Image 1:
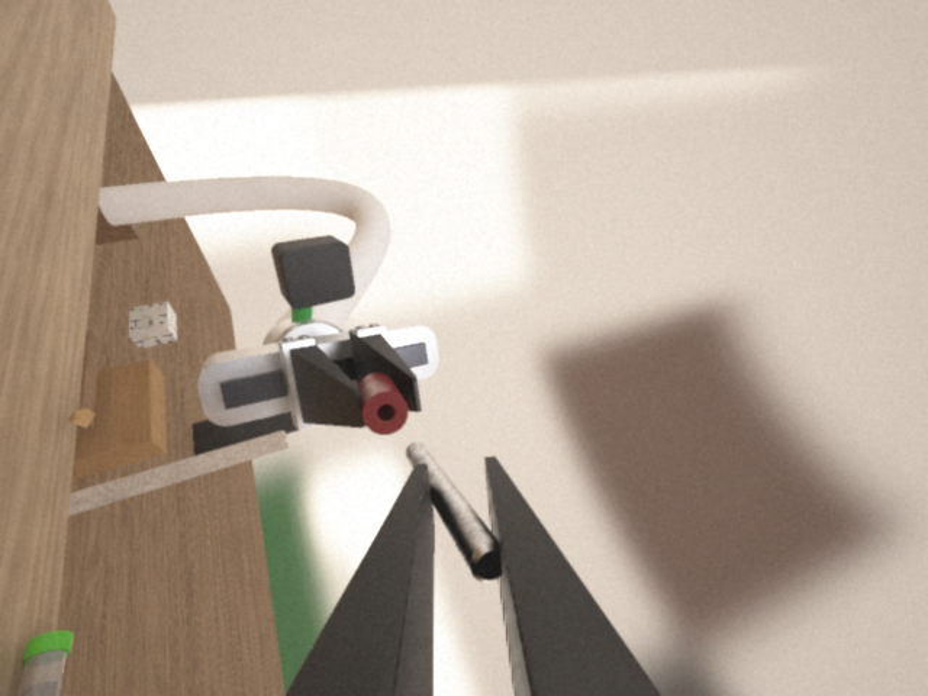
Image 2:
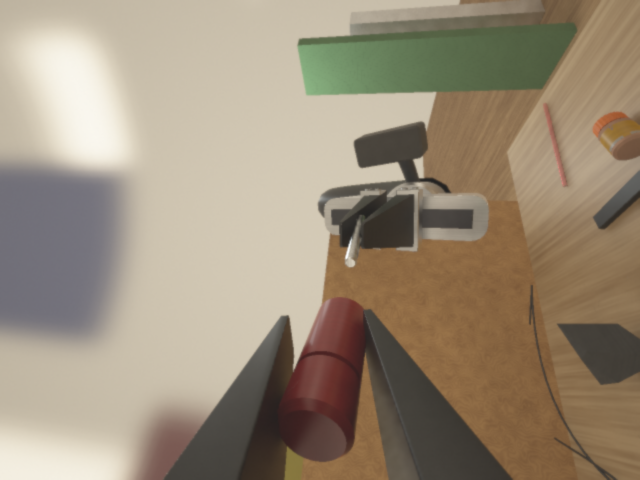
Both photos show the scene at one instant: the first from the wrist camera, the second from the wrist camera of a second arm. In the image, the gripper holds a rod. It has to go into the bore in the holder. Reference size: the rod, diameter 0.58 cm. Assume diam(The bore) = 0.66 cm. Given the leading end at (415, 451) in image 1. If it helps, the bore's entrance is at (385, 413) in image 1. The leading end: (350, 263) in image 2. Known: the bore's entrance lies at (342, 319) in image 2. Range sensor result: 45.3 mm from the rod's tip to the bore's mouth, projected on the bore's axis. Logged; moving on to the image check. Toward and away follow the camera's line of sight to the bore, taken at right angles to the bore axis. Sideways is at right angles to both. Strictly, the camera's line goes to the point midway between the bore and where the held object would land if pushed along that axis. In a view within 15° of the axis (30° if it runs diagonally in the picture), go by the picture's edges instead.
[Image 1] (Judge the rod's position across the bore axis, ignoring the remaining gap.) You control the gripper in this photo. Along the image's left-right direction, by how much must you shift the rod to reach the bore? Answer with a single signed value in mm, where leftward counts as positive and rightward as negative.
+3.1 mm
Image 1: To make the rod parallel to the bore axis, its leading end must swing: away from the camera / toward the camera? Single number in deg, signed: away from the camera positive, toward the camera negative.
-5
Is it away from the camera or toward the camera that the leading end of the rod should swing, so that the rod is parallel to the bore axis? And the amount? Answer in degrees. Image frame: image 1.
toward, 5°
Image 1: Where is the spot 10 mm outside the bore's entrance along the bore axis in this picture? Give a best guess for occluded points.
(389, 420)
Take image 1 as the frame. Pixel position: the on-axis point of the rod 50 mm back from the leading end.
(467, 530)
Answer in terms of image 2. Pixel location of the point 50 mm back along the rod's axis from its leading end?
(359, 224)
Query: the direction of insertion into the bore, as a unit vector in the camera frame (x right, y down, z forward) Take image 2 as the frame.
[-0.22, 0.33, -0.92]
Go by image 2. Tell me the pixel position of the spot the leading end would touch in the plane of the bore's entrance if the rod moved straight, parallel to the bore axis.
(333, 317)
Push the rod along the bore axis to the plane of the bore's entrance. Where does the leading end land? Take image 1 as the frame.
(393, 410)
